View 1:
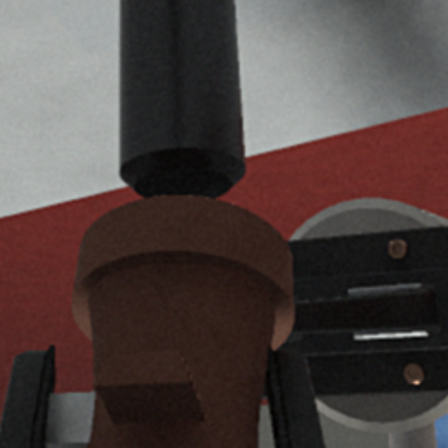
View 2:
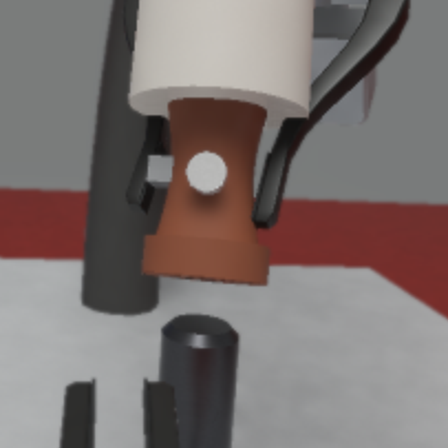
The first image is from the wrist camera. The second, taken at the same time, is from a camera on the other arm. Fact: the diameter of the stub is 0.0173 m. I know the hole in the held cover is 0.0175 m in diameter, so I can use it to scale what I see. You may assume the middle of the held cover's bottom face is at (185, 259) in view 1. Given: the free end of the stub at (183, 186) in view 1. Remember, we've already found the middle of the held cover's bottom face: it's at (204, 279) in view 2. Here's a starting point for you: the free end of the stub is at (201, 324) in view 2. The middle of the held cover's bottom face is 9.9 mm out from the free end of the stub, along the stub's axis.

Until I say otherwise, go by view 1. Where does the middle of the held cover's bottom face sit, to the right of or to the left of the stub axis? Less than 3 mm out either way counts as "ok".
ok
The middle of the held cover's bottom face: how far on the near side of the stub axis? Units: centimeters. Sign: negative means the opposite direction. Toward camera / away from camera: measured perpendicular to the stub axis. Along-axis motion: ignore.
0.00
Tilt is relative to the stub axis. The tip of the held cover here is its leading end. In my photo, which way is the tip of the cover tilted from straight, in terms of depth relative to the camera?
Away from the camera
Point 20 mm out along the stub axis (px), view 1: (187, 339)
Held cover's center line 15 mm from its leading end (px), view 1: (179, 367)
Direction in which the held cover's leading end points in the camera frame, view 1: [0.07, -0.67, 0.74]
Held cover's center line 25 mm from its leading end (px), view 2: (212, 166)
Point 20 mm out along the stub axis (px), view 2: (207, 234)
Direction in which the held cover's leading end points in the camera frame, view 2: [-0.10, 0.97, -0.22]
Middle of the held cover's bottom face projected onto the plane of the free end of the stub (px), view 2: (201, 324)
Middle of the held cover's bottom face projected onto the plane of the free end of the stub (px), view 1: (182, 186)
